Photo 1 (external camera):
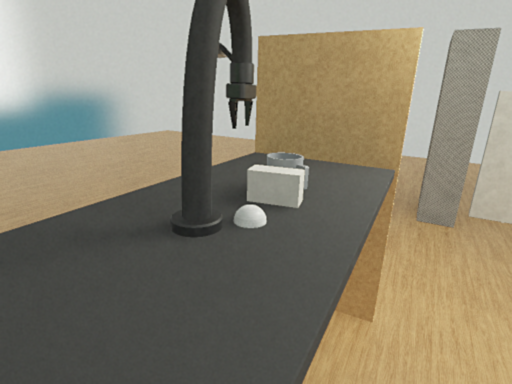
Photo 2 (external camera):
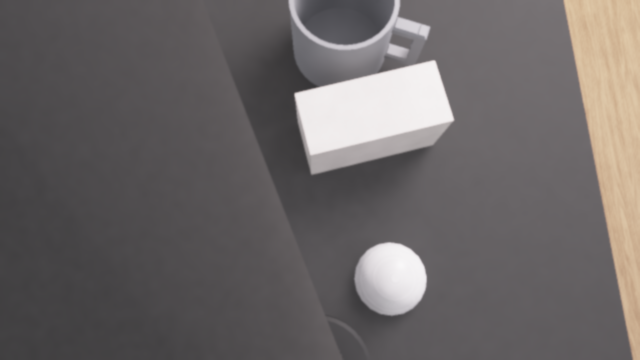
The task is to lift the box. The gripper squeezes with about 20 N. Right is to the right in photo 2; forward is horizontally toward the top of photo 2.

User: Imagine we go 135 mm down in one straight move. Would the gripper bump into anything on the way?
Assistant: No.
